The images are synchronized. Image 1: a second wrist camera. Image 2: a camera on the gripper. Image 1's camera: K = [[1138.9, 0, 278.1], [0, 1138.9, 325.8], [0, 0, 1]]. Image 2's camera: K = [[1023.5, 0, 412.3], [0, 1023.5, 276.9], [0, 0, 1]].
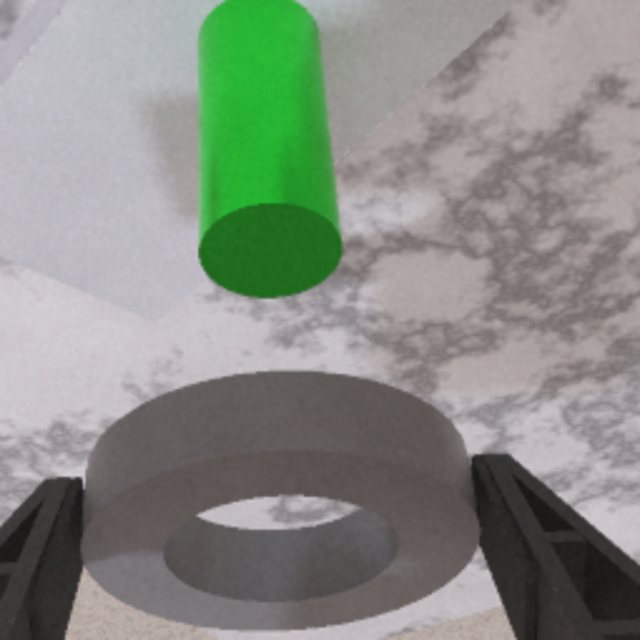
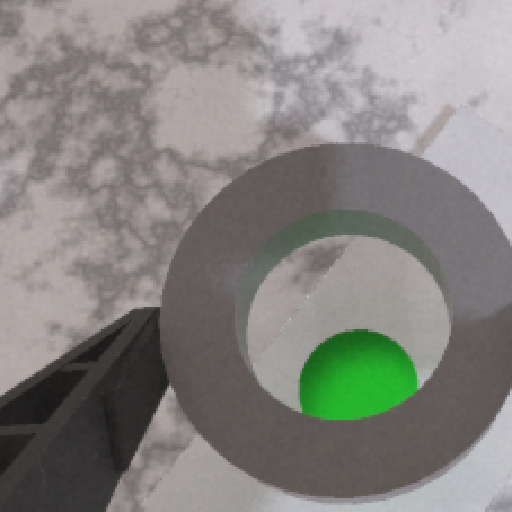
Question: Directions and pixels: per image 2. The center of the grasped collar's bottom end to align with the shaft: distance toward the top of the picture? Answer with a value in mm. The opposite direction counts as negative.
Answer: -1.4

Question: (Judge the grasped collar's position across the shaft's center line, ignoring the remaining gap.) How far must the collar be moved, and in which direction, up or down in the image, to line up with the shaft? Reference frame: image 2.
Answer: 1.4 mm down

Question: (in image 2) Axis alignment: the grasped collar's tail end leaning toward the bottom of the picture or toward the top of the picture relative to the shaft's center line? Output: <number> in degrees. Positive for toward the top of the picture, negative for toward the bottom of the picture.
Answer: 0

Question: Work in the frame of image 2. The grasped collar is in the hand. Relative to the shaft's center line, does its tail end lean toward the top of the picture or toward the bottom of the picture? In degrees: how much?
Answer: 0°
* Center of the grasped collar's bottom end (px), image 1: (277, 477)
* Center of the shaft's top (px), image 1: (270, 253)
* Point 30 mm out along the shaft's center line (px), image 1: (281, 443)
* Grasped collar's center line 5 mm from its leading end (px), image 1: (279, 515)
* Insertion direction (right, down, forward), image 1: [-0.05, -0.79, 0.61]
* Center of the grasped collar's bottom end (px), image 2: (348, 330)
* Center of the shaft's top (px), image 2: (358, 387)
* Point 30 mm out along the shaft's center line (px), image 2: (345, 347)
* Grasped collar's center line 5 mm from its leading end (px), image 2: (345, 320)
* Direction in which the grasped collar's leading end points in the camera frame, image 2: [0.00, 0.29, 0.96]
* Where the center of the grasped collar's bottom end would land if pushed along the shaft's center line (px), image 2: (362, 379)
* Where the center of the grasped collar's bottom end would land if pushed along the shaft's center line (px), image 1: (266, 259)

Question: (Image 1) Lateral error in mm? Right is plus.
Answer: -0.7 mm

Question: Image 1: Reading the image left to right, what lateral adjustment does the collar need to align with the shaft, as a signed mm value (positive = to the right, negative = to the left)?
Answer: +0.7 mm
